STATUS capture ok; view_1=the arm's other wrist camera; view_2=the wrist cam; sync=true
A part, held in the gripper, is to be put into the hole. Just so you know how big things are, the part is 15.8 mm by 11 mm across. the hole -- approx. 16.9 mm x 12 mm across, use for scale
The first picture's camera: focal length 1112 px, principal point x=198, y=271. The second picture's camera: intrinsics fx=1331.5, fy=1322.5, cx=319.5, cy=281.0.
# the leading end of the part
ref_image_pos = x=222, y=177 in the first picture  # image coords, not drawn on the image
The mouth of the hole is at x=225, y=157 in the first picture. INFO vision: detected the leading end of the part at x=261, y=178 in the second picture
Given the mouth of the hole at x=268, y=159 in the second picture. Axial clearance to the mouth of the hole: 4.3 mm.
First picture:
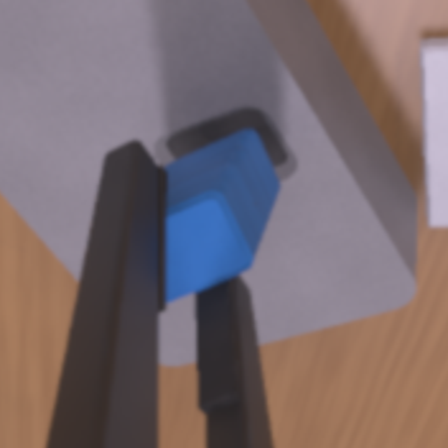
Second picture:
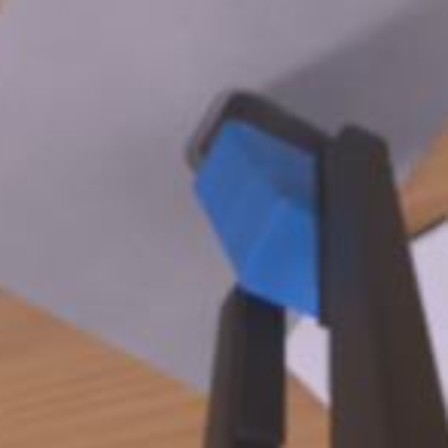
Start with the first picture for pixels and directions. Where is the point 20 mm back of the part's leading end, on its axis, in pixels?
x=200, y=216
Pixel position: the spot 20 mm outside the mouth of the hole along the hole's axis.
x=207, y=250
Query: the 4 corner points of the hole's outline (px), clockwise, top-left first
x=158, y=147, x=254, y=111, x=291, y=168, x=198, y=200
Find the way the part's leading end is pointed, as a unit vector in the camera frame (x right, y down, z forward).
[0.17, -0.34, 0.93]
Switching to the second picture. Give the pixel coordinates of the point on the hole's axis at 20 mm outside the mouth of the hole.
x=238, y=244
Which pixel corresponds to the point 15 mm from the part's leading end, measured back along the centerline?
x=286, y=212
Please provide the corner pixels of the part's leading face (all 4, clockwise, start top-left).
x=229, y=122, x=326, y=168, x=292, y=231, x=195, y=187
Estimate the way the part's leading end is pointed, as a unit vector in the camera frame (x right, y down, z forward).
[-0.23, -0.34, 0.91]
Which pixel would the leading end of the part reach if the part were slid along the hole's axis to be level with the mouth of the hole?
x=267, y=160
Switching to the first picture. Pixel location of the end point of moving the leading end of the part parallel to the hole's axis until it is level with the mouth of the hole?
x=226, y=159
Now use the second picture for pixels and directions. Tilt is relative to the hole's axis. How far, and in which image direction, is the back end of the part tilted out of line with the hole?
15° to the right
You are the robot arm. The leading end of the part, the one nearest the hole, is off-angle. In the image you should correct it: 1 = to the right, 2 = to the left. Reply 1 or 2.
1
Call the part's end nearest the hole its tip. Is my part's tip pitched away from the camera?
Yes.
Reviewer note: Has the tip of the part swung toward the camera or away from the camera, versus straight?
The tip has swung 22° away from the camera.
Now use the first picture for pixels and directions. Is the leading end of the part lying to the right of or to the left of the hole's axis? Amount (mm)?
0 mm
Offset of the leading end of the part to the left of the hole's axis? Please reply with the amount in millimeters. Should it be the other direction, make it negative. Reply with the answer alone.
0
